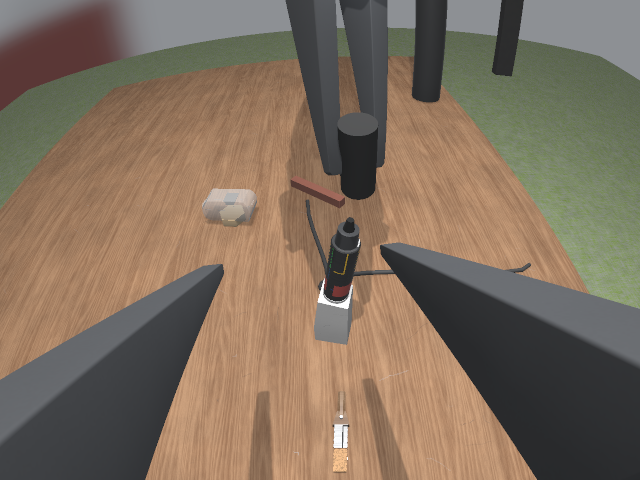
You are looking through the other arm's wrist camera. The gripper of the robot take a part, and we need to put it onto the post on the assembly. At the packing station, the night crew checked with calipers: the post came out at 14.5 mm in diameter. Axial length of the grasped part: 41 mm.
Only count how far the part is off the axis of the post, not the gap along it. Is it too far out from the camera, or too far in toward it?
Too far in toward the camera, 2.1 mm.
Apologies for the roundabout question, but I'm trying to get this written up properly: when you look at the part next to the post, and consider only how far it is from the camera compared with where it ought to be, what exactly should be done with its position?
Move it farther from the camera
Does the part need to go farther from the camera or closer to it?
Farther from the camera, by 2.1 mm.
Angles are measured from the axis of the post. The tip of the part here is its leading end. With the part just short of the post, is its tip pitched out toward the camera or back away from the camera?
Back away from the camera
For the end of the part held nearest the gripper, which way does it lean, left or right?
left
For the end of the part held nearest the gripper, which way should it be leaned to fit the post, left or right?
right
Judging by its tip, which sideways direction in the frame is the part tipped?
Right
